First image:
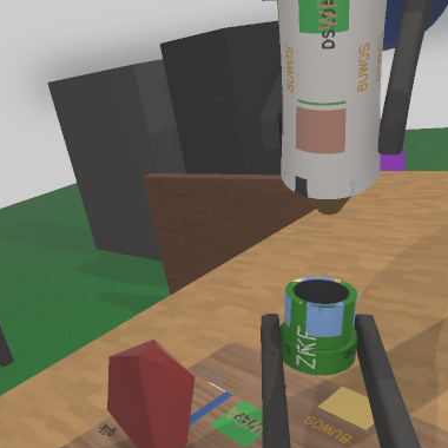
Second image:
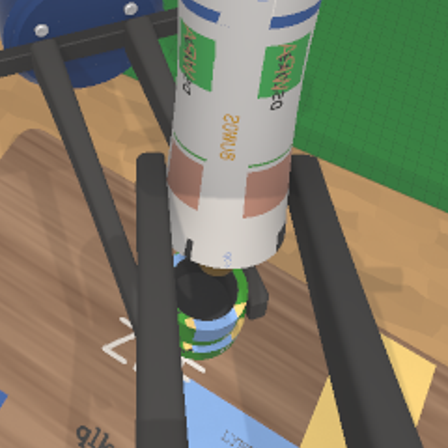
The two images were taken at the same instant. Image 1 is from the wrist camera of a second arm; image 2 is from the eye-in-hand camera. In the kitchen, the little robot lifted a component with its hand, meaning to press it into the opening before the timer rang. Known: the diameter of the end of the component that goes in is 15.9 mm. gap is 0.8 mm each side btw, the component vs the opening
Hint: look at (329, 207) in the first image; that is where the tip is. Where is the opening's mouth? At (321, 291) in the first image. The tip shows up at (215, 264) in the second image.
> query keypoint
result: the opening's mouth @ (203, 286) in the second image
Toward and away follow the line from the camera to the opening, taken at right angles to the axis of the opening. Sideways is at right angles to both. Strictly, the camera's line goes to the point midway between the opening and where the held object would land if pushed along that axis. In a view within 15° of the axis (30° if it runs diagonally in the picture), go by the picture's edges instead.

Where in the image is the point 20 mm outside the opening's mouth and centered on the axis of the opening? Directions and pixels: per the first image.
(325, 231)
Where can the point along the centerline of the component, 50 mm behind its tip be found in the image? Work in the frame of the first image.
(331, 36)
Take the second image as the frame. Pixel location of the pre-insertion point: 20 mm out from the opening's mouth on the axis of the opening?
(212, 259)
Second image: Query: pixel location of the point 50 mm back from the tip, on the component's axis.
(237, 85)
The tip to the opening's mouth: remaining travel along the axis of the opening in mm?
26.6 mm
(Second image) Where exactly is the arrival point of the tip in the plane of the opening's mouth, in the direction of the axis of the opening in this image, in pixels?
(203, 300)
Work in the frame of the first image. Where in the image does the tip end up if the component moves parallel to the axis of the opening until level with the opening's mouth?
(323, 286)
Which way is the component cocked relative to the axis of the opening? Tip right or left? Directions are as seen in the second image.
right
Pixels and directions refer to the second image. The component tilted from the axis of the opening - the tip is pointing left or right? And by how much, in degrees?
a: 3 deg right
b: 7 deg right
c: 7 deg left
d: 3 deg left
b
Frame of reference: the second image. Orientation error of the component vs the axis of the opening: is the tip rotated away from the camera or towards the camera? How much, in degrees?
towards, 21 deg
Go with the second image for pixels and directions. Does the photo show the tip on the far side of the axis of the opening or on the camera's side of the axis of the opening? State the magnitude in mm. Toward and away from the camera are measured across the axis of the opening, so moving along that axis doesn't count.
camera's side, 3.5 mm
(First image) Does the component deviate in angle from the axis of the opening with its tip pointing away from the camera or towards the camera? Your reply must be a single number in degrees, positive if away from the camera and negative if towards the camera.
22
